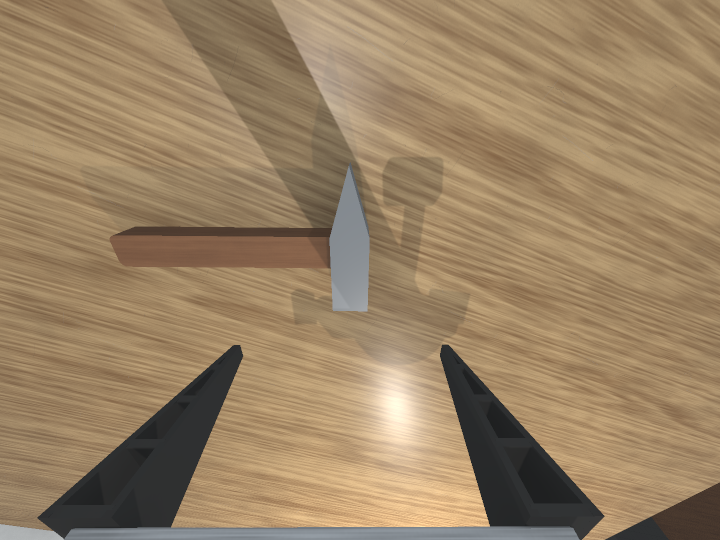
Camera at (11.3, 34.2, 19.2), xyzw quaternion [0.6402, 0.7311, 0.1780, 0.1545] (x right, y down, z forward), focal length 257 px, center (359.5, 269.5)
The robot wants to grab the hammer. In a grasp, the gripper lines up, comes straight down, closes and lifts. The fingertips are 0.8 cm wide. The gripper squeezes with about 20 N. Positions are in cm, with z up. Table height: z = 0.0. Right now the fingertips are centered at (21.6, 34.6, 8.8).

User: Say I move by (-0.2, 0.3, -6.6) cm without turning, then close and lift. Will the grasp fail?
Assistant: No

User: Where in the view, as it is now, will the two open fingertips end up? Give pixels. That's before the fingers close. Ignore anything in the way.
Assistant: (281, 285) and (421, 284)

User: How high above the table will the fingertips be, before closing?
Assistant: 2.2 cm
